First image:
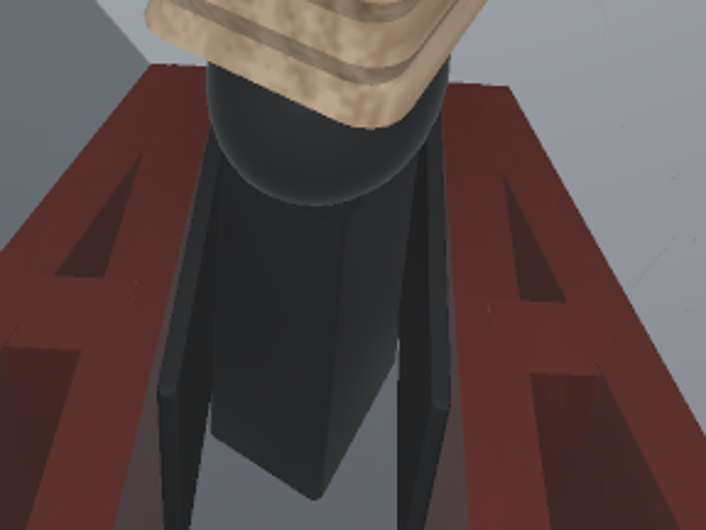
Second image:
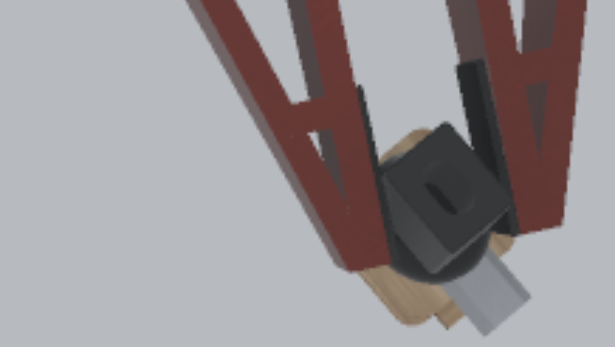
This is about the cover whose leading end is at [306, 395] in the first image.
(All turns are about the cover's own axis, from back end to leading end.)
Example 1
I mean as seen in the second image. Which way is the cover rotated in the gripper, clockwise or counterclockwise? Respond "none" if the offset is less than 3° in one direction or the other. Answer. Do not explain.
counterclockwise
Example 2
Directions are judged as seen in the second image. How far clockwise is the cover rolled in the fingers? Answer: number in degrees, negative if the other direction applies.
-28
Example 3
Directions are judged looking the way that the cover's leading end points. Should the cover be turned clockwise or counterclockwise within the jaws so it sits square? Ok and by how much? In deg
counterclockwise, 28°
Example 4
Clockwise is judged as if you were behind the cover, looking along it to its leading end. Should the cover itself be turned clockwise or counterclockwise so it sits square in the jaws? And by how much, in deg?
counterclockwise, 28°
